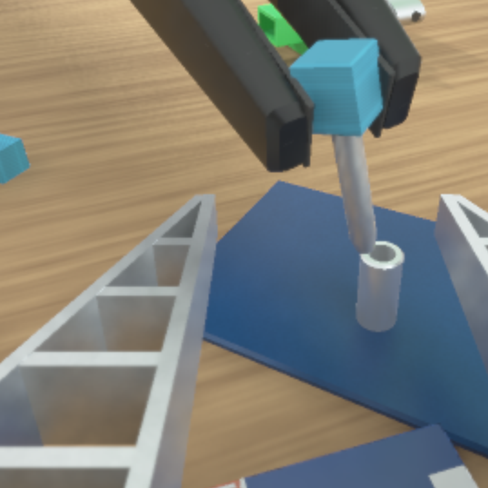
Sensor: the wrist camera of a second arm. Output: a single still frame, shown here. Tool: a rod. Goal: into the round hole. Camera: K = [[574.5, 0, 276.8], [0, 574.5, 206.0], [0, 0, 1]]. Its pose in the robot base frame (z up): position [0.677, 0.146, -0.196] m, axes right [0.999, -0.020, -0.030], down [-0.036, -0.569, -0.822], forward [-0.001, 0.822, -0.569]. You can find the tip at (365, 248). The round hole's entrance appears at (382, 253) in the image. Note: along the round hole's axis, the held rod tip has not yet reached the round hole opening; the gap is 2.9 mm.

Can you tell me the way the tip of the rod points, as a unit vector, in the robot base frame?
[0.18, -0.02, -0.98]
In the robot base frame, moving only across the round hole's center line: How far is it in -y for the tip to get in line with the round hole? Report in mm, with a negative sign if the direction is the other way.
-1.8
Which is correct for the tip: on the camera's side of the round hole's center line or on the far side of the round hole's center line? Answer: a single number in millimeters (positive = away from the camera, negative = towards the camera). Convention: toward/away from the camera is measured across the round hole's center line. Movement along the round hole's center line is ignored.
-2.6
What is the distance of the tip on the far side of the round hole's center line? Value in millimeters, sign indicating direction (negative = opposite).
-2.6
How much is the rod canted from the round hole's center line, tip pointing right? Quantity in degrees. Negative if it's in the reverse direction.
10.3
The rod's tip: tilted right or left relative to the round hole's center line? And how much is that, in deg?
right, 10.3°
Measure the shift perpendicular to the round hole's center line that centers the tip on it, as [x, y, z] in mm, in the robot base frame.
[3.8, 1.8, 0.0]
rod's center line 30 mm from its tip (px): (341, 105)
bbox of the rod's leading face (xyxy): [355, 242, 374, 254]
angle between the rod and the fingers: 62.7°
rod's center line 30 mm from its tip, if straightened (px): (375, 102)
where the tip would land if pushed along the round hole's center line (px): (364, 259)
